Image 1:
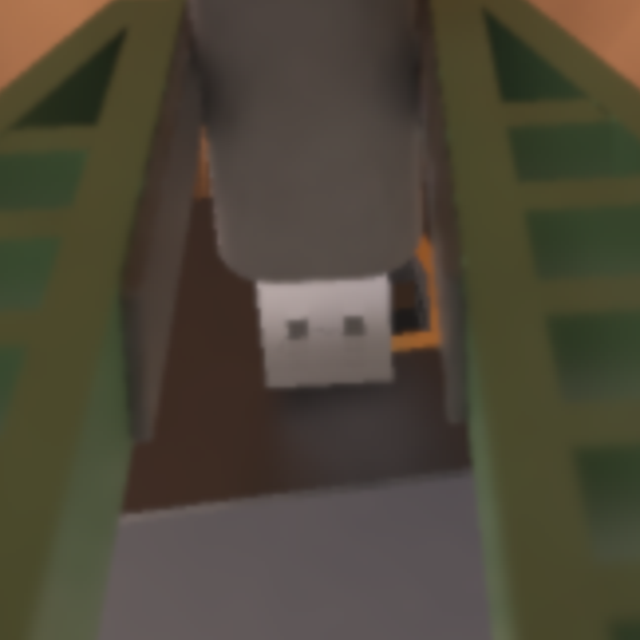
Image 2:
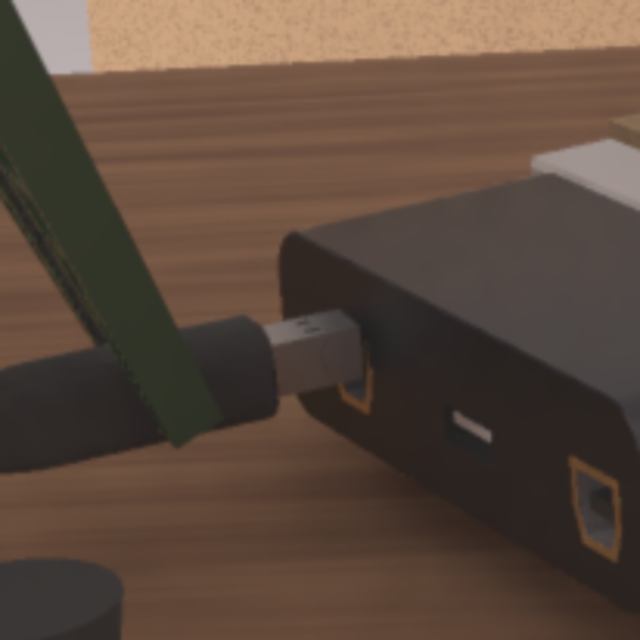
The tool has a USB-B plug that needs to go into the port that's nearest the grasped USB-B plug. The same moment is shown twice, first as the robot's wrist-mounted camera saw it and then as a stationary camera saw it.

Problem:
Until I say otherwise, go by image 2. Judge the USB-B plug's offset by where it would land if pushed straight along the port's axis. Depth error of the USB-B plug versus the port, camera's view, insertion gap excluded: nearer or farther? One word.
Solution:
nearer

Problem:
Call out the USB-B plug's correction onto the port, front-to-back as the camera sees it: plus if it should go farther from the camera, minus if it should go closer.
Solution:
+3.7 mm

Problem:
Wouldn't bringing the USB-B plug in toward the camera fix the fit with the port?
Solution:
No

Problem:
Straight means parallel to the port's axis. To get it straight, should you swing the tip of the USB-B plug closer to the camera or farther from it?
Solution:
farther

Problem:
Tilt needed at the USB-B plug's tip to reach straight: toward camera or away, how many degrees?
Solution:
Away, 7°

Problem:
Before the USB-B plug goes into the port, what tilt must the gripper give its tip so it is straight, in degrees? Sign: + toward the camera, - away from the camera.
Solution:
-7°

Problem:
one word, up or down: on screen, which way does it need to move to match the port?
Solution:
down
